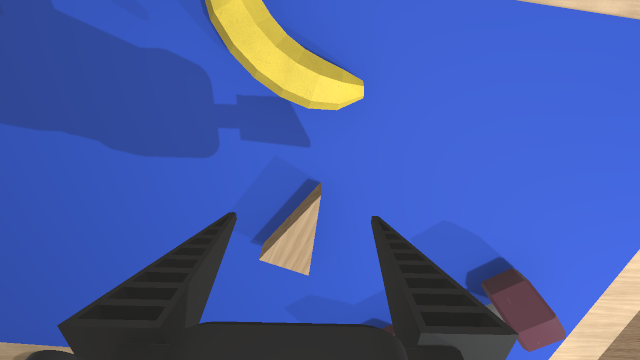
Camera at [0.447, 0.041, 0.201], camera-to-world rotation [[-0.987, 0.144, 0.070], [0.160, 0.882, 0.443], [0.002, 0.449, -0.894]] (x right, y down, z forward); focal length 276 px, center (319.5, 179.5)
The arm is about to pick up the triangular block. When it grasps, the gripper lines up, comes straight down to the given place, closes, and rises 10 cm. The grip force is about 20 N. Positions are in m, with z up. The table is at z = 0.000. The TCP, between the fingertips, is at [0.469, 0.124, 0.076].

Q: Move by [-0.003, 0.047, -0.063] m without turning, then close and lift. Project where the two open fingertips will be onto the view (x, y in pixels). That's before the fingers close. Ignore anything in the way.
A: [277, 219] and [366, 222]

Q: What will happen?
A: It's held firmly, and lifts cleanly.

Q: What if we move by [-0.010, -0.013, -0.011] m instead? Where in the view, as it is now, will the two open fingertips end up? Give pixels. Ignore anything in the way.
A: [252, 182] and [383, 186]

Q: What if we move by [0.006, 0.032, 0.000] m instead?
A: [242, 262] and [364, 265]
